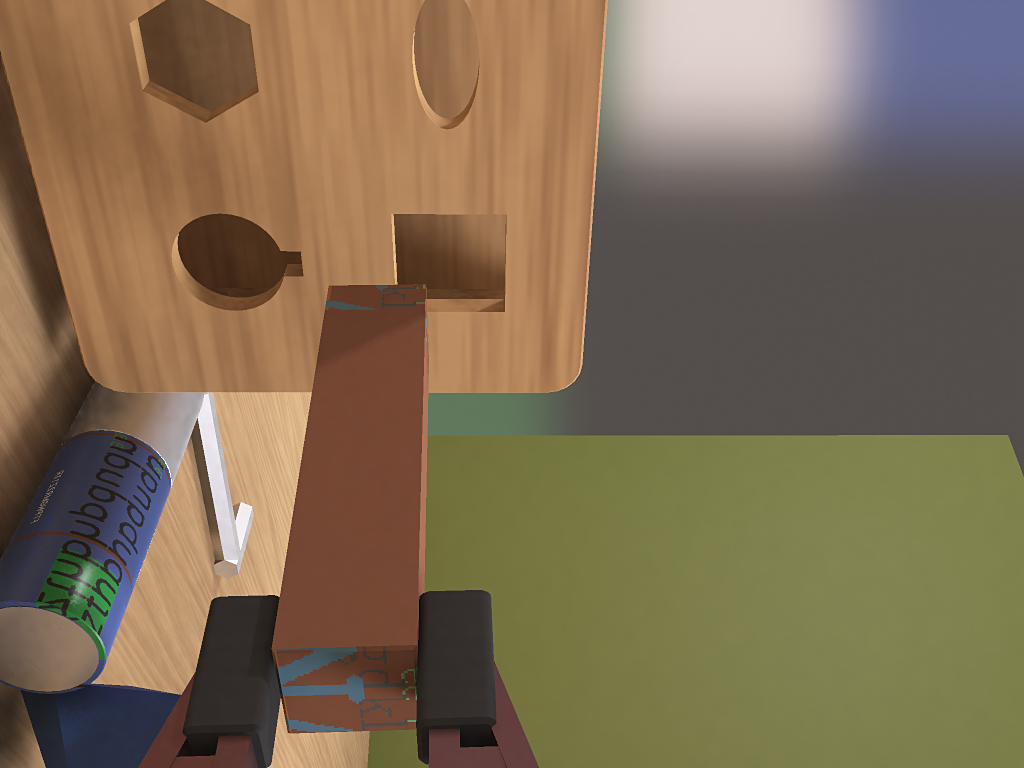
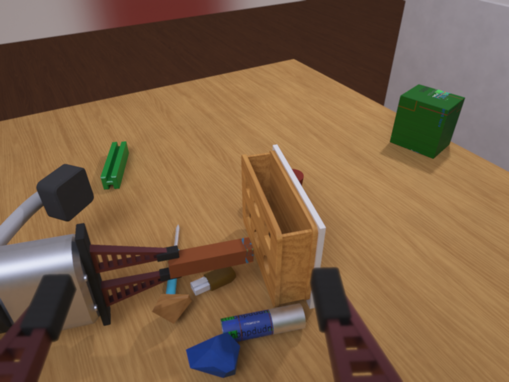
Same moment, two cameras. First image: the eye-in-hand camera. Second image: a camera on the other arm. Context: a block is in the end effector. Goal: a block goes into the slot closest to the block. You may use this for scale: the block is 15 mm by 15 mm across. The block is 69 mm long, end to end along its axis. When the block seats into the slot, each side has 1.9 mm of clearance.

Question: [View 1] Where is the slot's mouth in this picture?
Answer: (449, 264)
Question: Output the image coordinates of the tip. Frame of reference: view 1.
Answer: (380, 323)
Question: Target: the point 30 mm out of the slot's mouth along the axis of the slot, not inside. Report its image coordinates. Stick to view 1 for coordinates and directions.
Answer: (444, 367)
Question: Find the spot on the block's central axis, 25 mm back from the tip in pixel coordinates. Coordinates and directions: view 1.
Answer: (371, 425)
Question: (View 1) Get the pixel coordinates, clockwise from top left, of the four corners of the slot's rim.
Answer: (391, 214), (506, 214), (504, 312), (396, 311)
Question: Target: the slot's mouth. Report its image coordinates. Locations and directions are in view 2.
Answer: (267, 235)
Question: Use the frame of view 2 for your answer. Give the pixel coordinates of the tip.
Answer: (251, 249)
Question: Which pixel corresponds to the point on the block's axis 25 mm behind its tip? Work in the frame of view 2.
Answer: (222, 255)
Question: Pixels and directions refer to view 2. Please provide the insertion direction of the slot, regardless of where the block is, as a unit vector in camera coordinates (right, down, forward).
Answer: [0.97, -0.15, 0.20]
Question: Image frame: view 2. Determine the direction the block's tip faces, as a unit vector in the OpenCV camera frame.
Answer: [0.96, -0.15, 0.24]
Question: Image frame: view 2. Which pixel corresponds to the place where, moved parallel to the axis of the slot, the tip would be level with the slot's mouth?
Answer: (267, 246)
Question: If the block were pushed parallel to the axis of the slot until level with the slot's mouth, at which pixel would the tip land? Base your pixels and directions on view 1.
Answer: (387, 277)
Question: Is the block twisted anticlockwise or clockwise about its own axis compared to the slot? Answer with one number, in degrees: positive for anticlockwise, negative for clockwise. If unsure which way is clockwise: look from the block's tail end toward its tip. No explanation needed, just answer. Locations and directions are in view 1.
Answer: 0
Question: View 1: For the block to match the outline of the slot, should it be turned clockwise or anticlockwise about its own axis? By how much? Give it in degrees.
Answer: 0 deg
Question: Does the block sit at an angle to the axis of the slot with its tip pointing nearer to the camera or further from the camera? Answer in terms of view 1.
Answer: Nearer
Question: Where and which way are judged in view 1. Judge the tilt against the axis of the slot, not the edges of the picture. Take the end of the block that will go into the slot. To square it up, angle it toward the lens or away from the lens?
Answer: Away from the lens
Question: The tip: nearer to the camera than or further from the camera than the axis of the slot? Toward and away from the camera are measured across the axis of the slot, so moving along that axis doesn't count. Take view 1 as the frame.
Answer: Further
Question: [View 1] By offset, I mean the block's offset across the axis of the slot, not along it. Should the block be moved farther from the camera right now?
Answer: No
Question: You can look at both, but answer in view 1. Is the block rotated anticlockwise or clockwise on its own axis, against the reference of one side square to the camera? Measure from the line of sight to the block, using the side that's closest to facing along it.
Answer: Anticlockwise
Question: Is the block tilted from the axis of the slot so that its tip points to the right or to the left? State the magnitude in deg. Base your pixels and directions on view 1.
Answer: 2 deg left
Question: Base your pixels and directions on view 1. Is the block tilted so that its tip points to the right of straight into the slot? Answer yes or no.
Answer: no
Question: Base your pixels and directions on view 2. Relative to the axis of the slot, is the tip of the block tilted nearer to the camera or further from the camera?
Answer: Further
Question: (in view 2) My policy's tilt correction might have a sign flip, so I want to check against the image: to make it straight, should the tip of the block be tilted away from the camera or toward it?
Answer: The tip should be tilted toward the camera.
